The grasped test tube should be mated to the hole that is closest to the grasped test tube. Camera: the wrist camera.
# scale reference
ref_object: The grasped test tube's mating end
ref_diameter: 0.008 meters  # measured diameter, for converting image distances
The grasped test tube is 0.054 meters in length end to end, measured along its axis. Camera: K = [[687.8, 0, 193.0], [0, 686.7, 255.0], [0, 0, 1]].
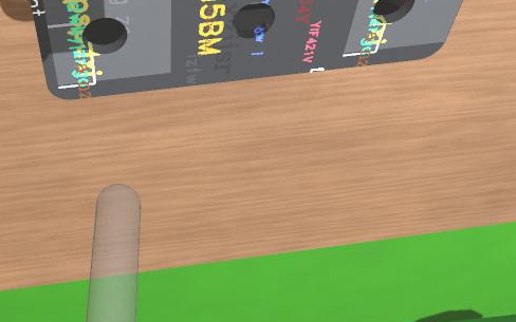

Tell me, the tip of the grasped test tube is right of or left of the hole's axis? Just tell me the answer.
left
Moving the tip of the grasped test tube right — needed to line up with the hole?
yes
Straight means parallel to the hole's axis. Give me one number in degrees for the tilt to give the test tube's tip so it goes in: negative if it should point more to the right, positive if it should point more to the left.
+11°
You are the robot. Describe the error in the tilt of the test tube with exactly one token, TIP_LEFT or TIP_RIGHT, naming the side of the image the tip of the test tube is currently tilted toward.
TIP_RIGHT
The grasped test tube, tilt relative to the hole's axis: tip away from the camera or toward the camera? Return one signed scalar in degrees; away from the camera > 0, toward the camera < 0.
1
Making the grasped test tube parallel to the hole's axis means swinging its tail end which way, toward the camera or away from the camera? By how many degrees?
away, 1°
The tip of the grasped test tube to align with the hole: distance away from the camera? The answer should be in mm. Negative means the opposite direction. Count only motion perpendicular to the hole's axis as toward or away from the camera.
-3.4
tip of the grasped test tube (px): [119, 188]
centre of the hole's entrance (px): [104, 36]
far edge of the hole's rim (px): [107, 53]
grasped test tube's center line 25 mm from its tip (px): [111, 310]
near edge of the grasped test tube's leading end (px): [118, 182]
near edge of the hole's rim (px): [101, 18]
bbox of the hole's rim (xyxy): [82, 17, 127, 54]
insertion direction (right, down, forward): [-0.19, -0.84, 0.51]
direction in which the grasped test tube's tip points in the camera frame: [0.00, -0.85, 0.53]
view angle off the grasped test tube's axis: 53°
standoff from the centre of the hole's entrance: 36.6 mm
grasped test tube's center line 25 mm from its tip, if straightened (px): [140, 308]
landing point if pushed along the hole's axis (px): [95, 50]
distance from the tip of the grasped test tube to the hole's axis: 4.2 mm
